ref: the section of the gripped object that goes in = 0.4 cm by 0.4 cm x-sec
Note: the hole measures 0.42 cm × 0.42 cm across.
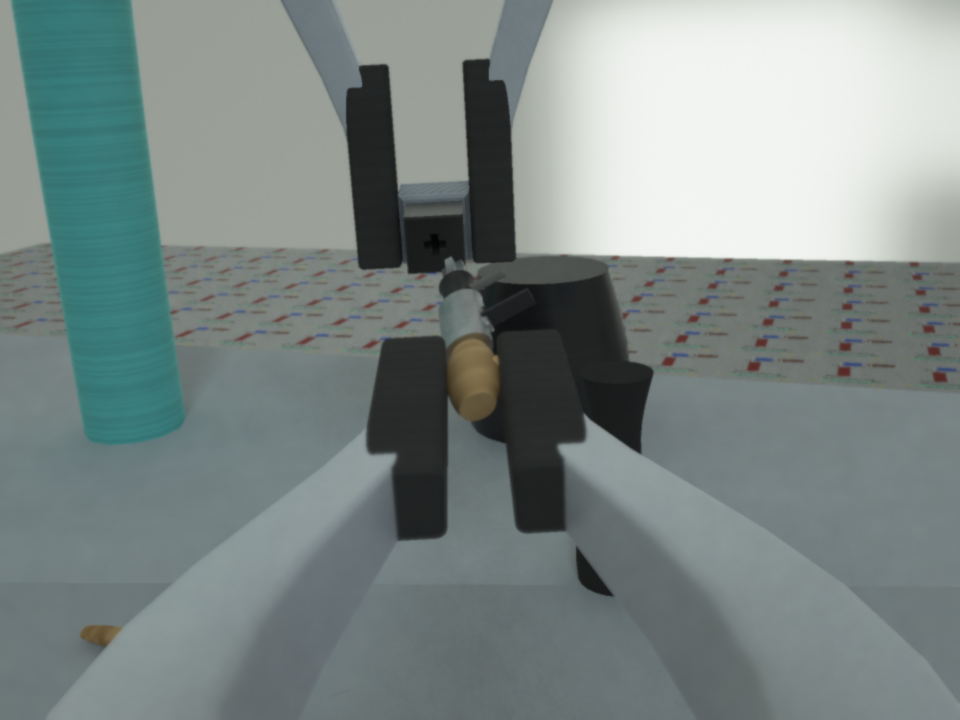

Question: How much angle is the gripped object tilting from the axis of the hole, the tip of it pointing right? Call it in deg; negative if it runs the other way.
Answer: -3
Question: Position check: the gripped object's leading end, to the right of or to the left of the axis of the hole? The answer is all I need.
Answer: Right
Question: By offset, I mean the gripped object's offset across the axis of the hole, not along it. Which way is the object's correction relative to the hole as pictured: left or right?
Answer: Left
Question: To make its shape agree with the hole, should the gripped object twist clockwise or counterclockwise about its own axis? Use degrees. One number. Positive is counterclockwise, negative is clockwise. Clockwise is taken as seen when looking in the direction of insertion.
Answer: -25
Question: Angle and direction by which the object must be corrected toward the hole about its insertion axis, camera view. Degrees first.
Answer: 25° clockwise
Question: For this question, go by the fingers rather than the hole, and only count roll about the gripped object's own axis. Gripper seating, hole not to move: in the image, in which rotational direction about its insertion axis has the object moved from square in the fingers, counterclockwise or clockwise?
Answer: Counterclockwise
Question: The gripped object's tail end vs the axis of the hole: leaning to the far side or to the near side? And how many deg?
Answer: 0°
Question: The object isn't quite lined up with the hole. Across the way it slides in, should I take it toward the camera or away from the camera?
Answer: toward
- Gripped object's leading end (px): (453, 267)
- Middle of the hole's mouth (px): (434, 245)
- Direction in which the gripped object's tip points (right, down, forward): [-0.08, -0.37, 0.92]
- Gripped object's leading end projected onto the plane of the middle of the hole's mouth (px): (453, 249)
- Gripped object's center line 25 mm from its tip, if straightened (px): (453, 313)
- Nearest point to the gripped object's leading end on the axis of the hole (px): (434, 262)
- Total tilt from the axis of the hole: 3°
